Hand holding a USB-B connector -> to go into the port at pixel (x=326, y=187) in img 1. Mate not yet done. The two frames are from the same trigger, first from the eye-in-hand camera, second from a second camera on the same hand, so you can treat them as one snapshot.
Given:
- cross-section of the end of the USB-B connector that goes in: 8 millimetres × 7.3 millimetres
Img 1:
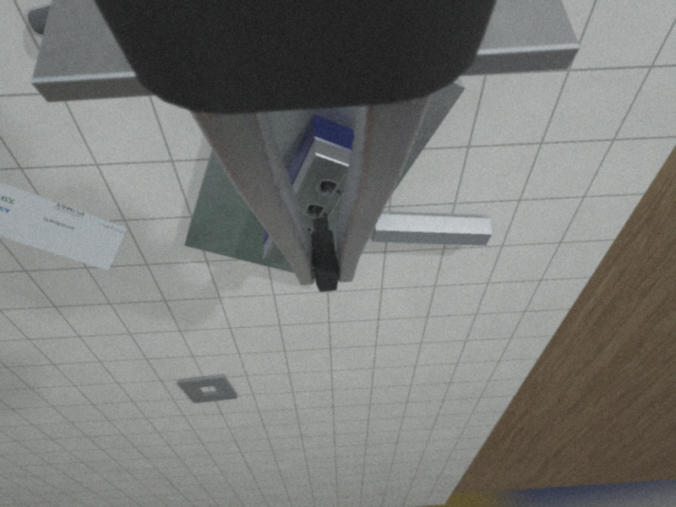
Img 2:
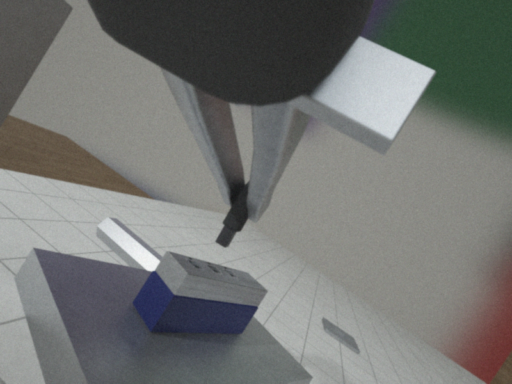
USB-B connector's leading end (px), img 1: [320, 223]
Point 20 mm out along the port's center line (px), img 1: [328, 213]
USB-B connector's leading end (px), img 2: [221, 244]
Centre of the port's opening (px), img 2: [196, 264]
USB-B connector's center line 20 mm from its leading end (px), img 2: [237, 216]
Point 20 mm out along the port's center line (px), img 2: [214, 236]
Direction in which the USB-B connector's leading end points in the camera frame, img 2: [-0.50, 0.87, 0.05]
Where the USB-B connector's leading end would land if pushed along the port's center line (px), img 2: [207, 267]
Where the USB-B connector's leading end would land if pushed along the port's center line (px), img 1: [319, 201]
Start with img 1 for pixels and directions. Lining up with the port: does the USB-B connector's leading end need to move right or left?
Right
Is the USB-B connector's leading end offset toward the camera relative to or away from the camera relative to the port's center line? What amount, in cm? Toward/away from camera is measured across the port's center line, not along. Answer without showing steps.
0.91 cm away
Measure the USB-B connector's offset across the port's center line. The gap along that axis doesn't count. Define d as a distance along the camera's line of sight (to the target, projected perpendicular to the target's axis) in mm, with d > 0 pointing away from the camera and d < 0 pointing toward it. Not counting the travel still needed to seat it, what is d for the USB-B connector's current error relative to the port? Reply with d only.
9.1
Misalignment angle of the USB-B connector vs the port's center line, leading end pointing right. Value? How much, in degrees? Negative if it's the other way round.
-2
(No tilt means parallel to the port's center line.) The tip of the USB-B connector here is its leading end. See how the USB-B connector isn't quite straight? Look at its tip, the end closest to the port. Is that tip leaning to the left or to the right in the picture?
Left
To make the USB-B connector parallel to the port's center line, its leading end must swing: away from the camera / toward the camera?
Toward
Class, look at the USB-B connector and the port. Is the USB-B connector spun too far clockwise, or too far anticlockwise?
anticlockwise
